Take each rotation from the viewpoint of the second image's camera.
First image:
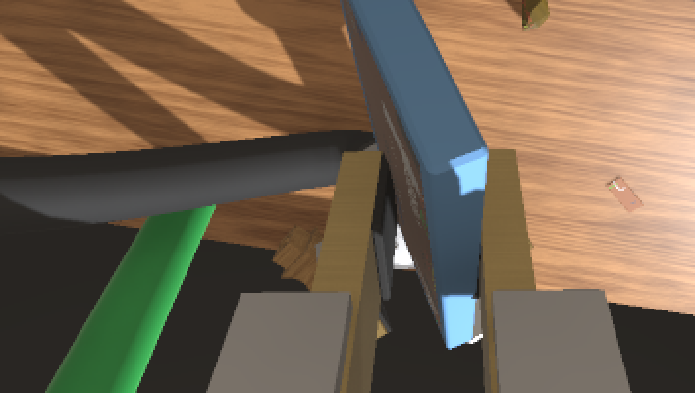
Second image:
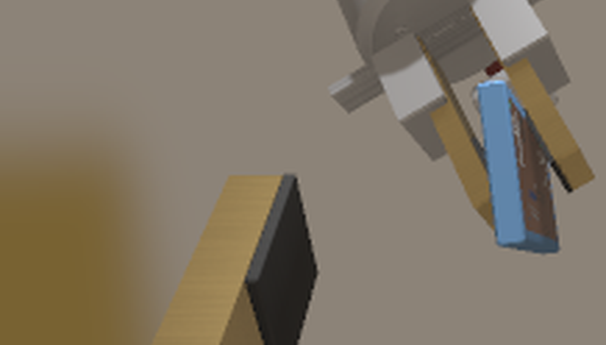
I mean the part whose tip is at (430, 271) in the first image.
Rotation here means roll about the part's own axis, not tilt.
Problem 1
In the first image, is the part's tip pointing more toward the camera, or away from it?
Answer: Away

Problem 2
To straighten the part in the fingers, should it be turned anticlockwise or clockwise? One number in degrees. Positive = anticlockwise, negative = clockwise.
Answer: 22
